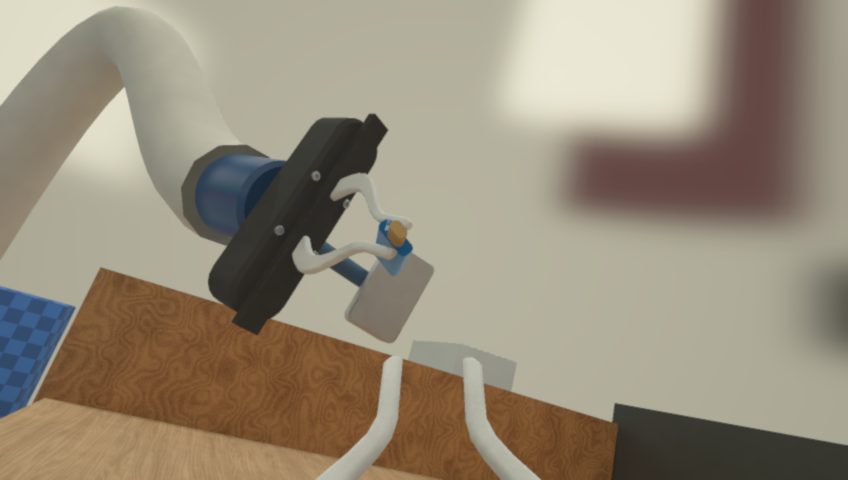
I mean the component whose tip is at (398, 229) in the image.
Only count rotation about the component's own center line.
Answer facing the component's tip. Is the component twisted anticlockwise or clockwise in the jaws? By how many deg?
22° clockwise

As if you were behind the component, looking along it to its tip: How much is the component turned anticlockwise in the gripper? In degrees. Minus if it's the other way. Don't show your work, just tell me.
+22
